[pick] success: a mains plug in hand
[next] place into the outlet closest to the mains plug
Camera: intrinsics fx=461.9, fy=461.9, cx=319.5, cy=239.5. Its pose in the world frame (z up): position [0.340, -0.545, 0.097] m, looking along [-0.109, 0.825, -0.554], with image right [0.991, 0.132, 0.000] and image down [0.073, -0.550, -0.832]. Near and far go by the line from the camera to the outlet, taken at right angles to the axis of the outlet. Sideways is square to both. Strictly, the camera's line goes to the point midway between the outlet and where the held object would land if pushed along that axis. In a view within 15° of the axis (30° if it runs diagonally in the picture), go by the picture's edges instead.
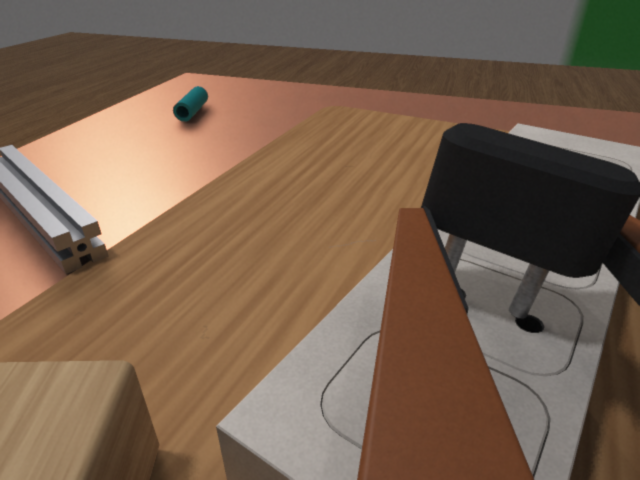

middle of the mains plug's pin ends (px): [478, 298]
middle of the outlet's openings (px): [489, 307]
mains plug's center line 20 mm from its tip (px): [507, 229]
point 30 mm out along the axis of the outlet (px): [518, 201]
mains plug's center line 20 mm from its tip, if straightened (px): [495, 230]
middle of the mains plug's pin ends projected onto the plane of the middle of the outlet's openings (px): [477, 302]

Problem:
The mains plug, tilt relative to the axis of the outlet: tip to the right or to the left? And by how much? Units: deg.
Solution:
7 deg left

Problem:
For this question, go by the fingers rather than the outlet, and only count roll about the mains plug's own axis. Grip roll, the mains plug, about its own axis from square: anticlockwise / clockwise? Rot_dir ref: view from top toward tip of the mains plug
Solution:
clockwise

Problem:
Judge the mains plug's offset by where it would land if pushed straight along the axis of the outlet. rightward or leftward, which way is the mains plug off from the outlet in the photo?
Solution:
leftward

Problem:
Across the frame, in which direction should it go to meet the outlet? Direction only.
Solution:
right

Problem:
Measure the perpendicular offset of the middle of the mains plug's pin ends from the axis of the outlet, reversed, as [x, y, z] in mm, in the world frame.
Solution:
[2.9, -1.6, 0.0]

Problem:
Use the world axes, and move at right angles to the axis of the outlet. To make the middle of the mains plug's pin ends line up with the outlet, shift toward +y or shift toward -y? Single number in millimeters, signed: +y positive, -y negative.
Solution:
-2

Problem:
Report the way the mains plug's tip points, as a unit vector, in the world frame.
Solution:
[-0.15, -0.06, -0.99]

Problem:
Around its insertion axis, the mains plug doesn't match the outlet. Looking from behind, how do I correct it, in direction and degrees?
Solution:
Clockwise by 6°

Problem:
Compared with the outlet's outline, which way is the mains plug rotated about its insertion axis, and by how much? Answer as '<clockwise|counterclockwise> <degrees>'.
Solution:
counterclockwise 6

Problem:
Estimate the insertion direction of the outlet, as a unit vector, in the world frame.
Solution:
[0.00, 0.00, -1.00]

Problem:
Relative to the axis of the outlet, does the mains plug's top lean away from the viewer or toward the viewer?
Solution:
away

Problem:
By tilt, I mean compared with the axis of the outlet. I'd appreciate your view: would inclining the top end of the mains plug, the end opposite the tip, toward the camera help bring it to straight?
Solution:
Yes

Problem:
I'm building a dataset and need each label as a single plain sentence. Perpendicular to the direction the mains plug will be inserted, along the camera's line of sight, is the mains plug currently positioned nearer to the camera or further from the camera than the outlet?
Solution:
It is positioned further from the camera.
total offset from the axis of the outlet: 3 mm
